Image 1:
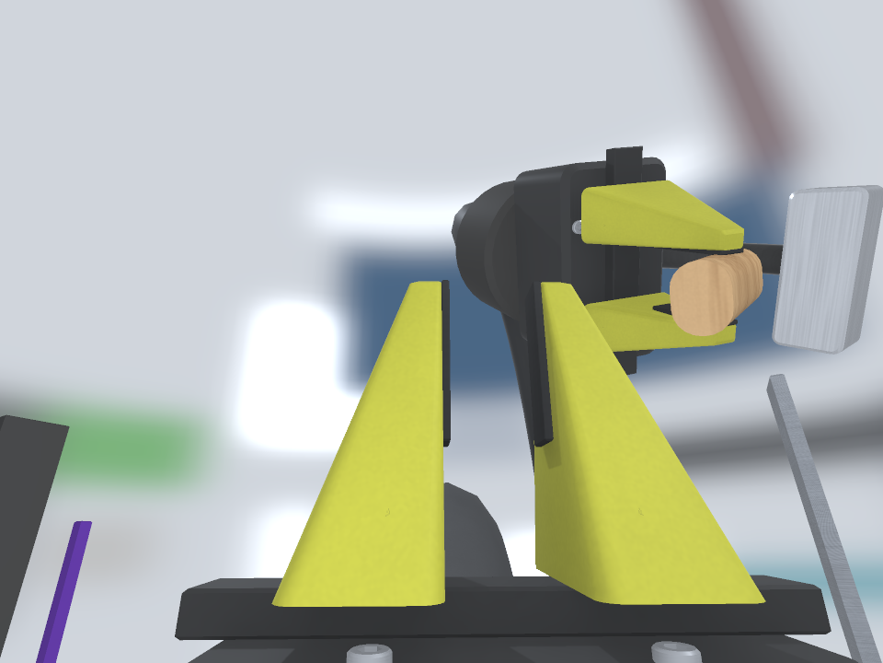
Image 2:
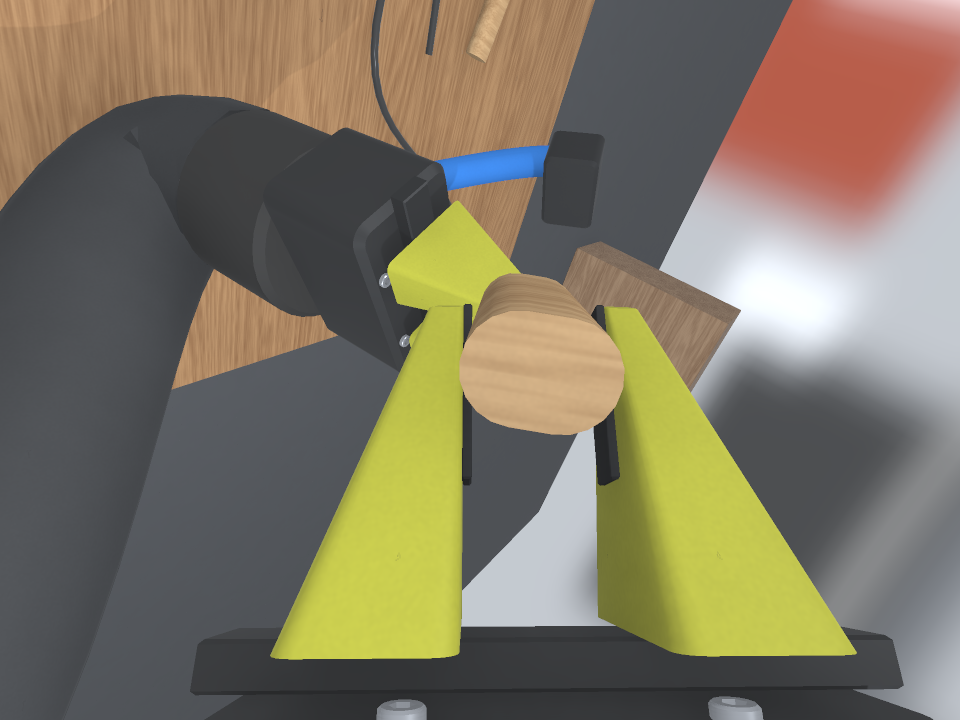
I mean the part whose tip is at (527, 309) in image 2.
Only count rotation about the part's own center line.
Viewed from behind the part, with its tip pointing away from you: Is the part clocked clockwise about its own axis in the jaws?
Yes

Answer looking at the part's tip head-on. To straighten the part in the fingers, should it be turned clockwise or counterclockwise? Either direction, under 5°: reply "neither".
Clockwise

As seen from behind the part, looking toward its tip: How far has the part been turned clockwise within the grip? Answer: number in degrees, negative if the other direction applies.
8

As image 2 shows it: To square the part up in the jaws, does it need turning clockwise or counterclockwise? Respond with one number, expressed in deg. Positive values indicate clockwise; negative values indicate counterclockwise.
-8

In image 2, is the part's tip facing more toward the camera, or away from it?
Away

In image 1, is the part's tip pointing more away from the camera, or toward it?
Toward
